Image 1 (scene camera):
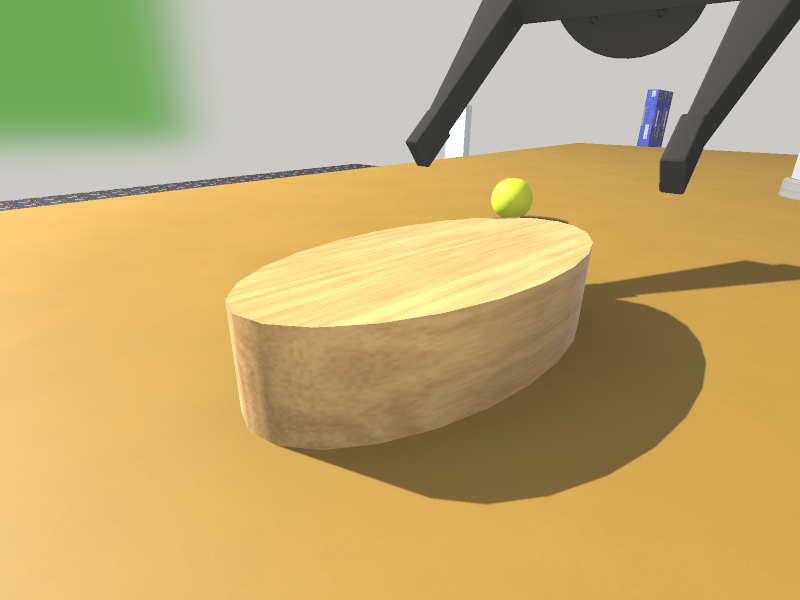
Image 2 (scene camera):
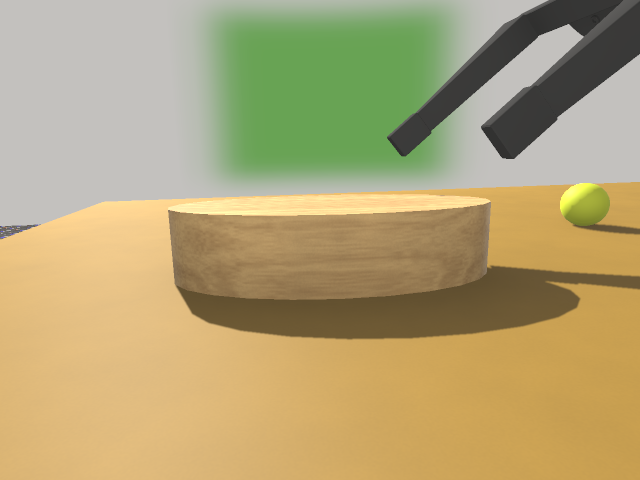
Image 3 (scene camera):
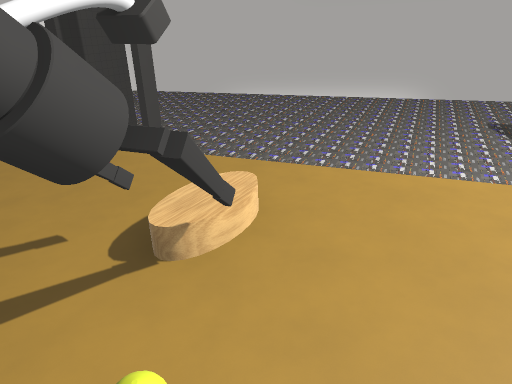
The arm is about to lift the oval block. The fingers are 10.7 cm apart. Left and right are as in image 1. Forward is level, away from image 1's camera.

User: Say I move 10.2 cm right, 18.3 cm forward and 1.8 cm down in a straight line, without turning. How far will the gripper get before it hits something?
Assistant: All the way
